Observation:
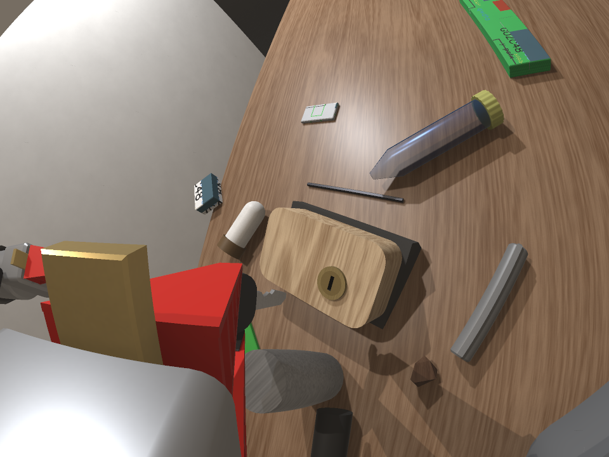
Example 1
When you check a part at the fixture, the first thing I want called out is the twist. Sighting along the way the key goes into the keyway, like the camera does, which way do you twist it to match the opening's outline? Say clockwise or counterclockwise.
clockwise

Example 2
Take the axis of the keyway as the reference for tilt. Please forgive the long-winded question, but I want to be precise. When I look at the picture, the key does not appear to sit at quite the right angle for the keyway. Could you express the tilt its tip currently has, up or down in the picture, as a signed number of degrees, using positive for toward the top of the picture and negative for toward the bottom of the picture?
-2°

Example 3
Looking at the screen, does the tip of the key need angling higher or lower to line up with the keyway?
Higher

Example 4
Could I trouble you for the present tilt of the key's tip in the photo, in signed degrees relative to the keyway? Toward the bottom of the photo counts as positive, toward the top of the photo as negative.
+2°
